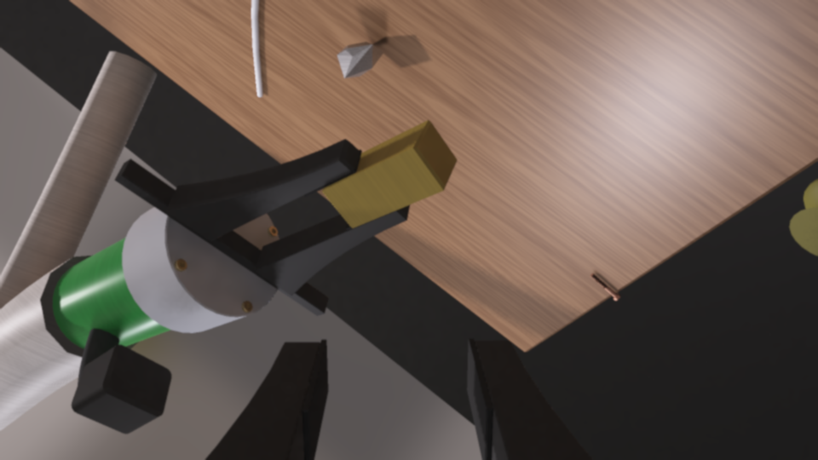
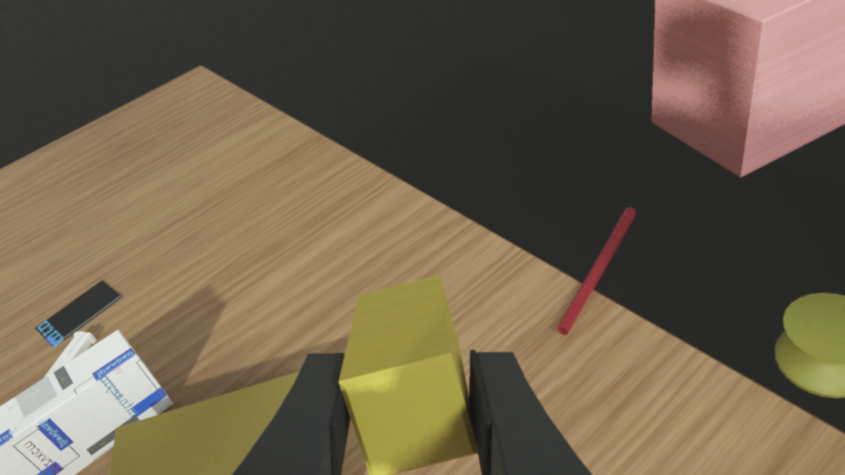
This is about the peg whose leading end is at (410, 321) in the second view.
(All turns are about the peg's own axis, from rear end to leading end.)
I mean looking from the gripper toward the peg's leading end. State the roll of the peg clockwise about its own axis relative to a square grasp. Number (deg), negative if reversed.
-15.1
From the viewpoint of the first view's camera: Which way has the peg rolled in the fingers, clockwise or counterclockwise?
clockwise
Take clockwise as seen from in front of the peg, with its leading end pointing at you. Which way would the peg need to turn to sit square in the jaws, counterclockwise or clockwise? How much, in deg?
counterclockwise, 15.1°
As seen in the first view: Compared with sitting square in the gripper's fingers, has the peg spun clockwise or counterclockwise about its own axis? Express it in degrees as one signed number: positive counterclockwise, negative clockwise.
-15.1
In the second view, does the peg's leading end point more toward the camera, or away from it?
away
